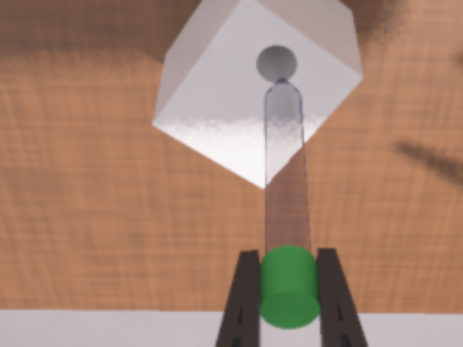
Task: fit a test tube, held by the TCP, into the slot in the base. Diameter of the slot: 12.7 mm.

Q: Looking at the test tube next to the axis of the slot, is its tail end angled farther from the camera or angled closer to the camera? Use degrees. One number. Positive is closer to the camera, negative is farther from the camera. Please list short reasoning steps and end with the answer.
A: Tip at (282, 81)
50 mm back along its center line: (286, 192)
If it were straight, that would be at (285, 187)
The difference has a component of 5.3 px farther from the camera
At about 3.18 px/mm, that's 5.3 / 3.18 = 1.7 mm
Its tail end leans asin(1.7 / 50) = 2° that way, so its tip points closer to the camera
Final answer: -2
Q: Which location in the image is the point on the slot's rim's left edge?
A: (256, 64)
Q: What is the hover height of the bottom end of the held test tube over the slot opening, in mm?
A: 9.9
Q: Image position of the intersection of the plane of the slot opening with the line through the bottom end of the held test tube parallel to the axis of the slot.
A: (282, 64)
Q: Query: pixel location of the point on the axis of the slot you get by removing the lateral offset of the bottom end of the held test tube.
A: (277, 81)
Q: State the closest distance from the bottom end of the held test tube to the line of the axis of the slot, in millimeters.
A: 1.6
